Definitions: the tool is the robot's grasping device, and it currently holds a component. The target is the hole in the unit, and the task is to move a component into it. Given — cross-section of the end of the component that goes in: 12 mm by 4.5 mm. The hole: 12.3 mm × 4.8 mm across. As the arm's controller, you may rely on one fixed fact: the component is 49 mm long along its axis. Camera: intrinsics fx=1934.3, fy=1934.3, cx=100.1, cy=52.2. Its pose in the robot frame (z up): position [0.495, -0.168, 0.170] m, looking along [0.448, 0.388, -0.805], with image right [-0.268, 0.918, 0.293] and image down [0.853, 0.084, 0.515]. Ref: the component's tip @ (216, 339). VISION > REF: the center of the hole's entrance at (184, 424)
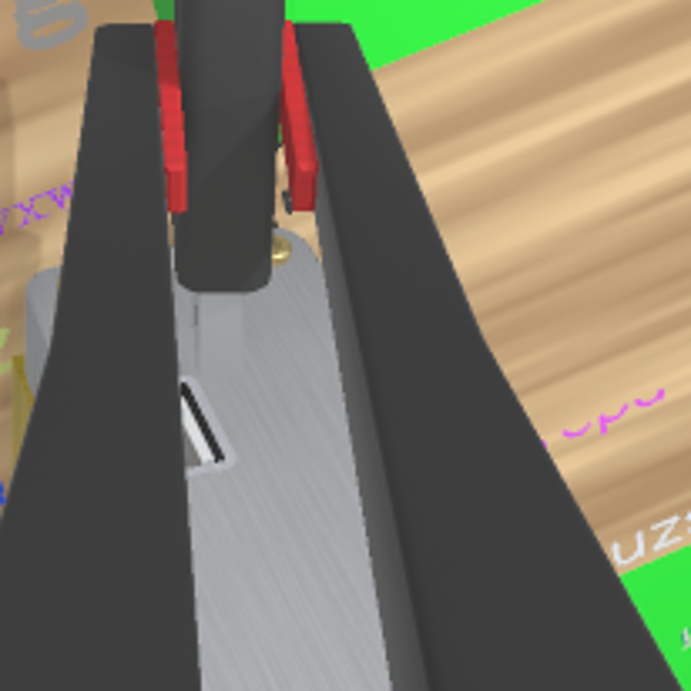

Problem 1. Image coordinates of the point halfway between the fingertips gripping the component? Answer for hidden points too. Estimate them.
(222, 40)

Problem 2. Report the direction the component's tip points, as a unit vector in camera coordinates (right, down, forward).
[0.00, 0.85, 0.52]

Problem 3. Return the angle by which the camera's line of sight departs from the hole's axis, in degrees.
47

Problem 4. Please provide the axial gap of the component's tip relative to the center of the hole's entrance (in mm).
8.9

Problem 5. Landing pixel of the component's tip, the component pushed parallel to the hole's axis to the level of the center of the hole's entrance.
(211, 404)

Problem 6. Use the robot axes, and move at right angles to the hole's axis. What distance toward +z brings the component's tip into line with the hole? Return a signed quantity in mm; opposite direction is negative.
2.2

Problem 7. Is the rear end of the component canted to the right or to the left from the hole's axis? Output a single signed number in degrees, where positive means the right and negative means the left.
-1

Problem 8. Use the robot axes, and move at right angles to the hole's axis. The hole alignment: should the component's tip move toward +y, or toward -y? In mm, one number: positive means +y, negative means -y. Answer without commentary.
-3.7

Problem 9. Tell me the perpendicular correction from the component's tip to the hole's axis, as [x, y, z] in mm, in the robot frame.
[1.0, -3.7, 2.2]

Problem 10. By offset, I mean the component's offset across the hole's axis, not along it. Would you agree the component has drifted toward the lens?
No

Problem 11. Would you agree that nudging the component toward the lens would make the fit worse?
No

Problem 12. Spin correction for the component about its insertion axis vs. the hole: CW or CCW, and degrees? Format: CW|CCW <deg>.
CCW 16

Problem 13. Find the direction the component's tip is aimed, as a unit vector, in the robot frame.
[0.96, 0.28, 0.02]

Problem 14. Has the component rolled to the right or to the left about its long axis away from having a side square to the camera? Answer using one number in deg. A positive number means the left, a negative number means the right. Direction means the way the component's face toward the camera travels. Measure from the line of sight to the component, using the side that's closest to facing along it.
-5
